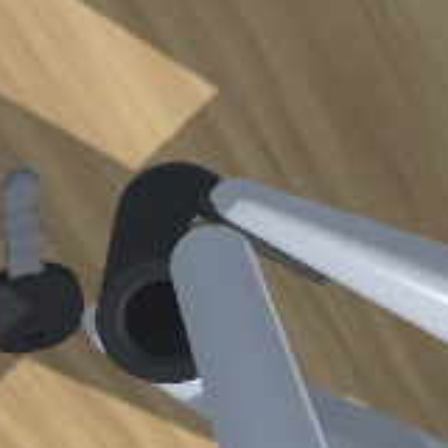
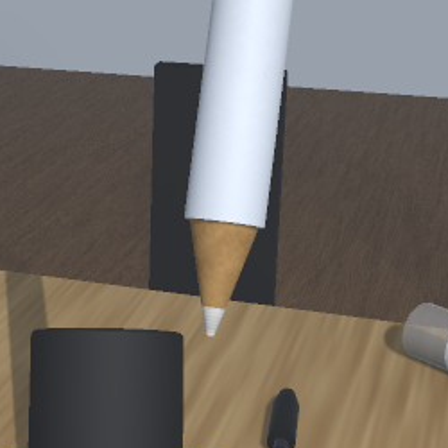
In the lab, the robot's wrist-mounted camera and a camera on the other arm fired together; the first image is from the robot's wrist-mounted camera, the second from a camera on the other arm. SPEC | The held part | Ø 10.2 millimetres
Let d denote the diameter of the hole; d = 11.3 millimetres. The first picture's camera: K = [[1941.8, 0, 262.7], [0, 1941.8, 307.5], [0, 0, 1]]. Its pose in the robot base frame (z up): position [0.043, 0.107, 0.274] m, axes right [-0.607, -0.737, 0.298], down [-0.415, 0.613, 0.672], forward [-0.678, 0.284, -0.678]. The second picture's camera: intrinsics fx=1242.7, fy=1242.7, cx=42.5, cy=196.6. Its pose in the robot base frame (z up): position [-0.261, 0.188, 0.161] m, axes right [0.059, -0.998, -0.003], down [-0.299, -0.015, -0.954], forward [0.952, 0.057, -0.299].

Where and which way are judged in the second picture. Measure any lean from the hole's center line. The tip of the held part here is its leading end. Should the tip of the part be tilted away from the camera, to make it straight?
No

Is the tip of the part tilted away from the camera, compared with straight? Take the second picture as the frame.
Yes

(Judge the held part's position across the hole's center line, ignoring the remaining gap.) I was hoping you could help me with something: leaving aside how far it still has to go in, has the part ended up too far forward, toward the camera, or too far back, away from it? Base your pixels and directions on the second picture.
back

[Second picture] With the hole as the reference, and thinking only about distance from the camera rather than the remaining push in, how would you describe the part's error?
Further from the camera than the target
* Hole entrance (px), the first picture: x=166, y=322
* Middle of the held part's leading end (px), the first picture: x=197, y=219
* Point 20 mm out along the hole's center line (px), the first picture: x=157, y=392
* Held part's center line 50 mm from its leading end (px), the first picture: x=255, y=398
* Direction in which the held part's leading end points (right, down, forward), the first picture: [-0.15, -0.41, 0.90]
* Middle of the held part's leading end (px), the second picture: x=209, y=335
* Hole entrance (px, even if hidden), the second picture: x=107, y=332
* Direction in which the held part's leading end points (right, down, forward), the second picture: [-0.13, 0.99, -0.05]
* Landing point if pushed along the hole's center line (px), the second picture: x=209, y=337
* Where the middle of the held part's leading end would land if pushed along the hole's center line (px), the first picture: x=197, y=219

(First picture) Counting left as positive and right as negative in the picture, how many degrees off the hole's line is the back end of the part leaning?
-9°

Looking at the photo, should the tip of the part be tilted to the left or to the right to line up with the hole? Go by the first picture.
To the right.
